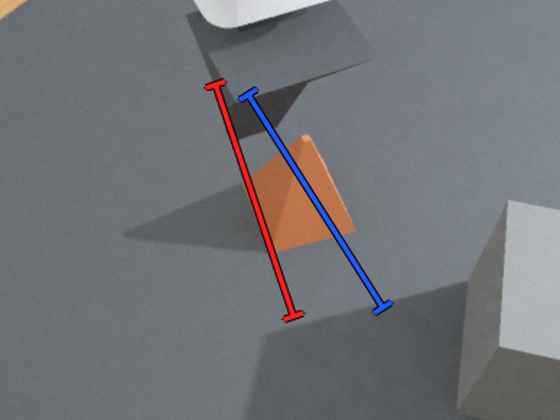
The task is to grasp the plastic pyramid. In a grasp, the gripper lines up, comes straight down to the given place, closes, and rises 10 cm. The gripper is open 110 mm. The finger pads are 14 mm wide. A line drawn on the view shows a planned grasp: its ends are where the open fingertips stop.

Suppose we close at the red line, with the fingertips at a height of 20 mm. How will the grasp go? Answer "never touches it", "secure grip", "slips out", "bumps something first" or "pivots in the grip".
never touches it
